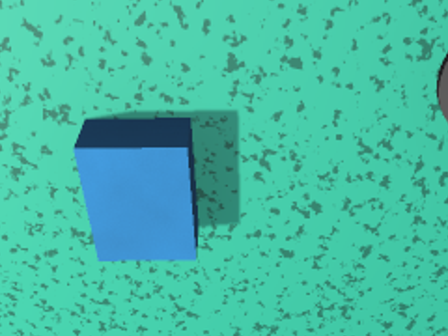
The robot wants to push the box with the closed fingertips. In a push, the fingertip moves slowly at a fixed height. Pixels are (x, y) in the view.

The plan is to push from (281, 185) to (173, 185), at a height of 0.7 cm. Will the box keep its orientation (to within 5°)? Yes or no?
Yes
